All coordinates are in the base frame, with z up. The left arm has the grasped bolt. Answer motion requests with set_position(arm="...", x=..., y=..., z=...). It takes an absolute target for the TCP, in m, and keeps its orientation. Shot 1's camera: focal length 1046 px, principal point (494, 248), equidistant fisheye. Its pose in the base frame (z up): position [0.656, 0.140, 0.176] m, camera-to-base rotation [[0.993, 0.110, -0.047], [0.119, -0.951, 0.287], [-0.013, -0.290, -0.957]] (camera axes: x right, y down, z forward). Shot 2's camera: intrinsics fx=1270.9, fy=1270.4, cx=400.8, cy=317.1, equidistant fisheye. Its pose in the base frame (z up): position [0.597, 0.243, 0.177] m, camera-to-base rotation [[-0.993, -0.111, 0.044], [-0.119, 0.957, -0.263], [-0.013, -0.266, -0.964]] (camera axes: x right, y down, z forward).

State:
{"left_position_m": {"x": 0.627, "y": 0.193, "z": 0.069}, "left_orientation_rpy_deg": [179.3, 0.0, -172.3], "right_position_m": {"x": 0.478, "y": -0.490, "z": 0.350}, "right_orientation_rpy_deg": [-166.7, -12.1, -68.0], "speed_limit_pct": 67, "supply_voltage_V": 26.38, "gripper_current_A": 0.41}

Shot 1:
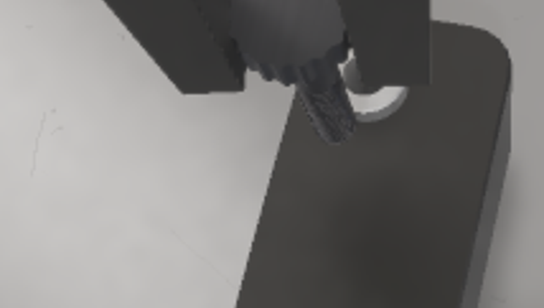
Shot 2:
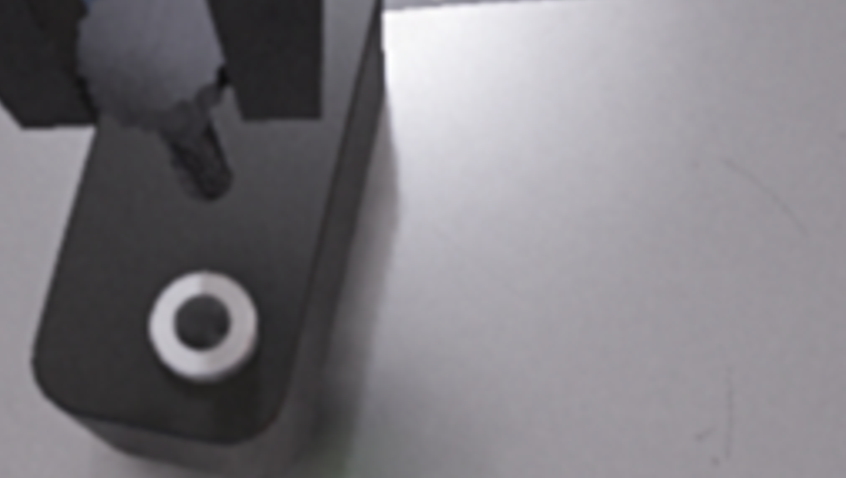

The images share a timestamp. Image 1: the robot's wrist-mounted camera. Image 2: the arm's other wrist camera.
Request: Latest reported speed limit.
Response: 67%
